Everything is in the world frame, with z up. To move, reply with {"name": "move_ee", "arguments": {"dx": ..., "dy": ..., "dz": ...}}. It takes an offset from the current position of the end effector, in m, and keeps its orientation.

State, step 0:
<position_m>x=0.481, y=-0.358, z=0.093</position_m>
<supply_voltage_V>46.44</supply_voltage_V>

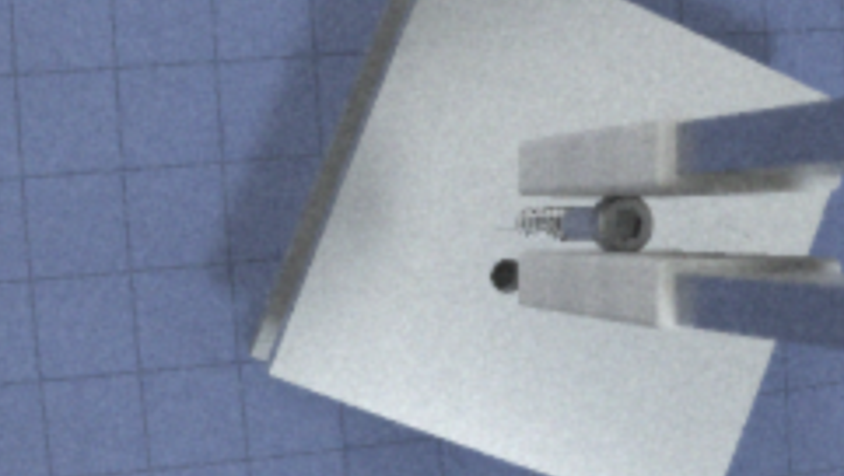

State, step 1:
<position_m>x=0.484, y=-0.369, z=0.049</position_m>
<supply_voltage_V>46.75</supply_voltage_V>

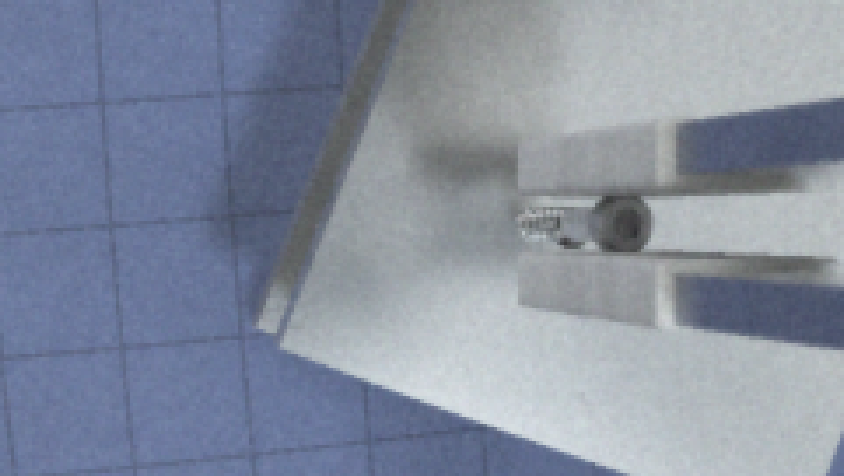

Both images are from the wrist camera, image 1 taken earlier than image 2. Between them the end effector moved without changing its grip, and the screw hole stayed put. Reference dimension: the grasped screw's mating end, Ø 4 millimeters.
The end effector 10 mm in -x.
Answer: {"name": "move_ee", "arguments": {"dx": -0.010, "dy": 0.000, "dz": 0.000}}

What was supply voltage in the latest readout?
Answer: 46.75 V
